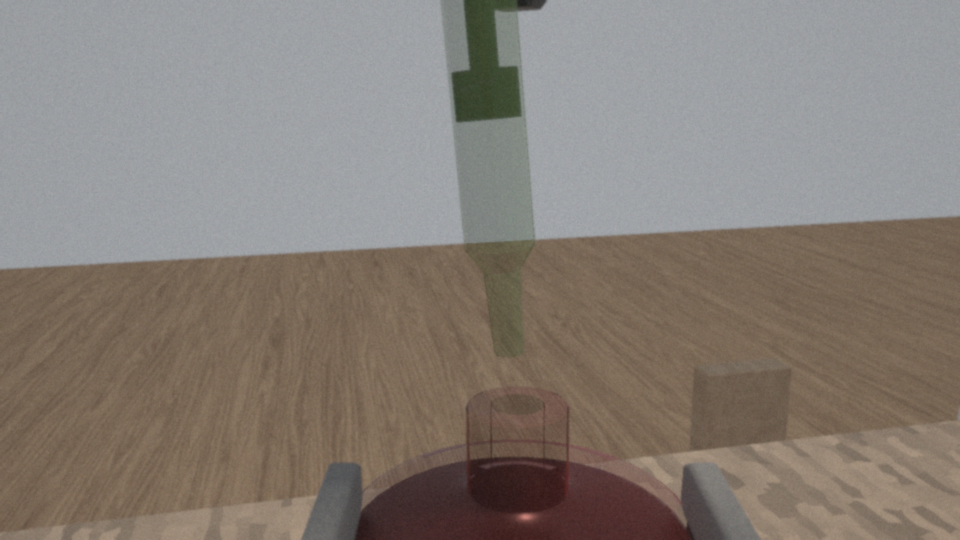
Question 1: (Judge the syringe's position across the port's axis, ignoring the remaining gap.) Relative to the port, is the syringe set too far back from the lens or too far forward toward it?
Too far forward toward the lens, 1.1 mm.
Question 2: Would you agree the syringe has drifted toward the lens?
Yes
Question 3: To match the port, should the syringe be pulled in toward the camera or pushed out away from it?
Pushed out
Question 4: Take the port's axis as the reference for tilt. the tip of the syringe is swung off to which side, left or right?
right
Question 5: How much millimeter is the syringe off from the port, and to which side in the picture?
1.1 mm to the left
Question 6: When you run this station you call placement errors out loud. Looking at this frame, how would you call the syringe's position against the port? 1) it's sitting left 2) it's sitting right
1
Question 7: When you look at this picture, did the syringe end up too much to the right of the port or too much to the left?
left
